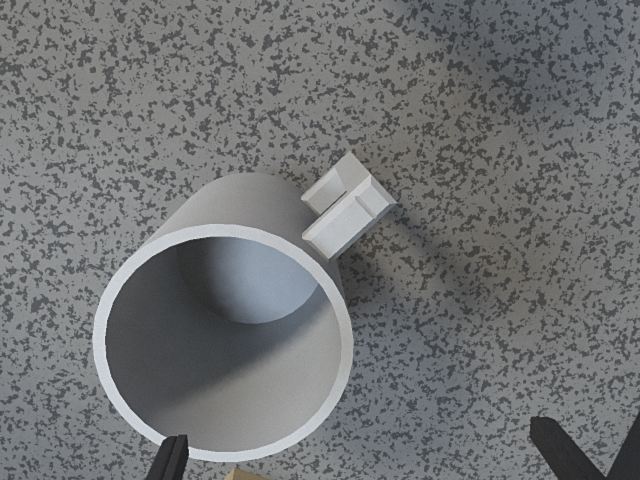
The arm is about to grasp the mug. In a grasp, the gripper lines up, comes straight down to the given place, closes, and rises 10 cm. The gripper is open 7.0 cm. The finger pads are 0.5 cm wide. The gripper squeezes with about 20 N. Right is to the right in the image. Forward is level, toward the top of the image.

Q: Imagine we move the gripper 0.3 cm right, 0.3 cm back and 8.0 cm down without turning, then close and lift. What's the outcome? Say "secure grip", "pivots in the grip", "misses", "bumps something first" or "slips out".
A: secure grip

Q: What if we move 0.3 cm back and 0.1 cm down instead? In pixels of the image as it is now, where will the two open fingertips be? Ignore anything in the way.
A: (190, 454) and (525, 436)

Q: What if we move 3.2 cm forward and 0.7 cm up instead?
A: (170, 307) and (561, 289)
